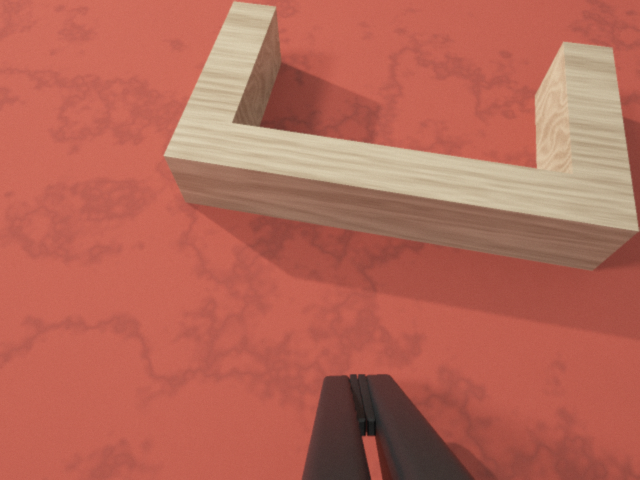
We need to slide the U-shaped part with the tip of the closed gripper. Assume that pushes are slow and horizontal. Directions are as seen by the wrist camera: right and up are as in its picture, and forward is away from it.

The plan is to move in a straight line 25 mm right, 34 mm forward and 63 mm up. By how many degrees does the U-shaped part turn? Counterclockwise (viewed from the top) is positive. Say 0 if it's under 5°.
13

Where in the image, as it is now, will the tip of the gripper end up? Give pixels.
(422, 170)

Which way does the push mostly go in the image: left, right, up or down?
up

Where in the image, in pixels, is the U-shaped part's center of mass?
(394, 151)

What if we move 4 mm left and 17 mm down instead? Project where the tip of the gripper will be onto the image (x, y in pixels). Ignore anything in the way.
(344, 443)

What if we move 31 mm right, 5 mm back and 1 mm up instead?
(477, 381)
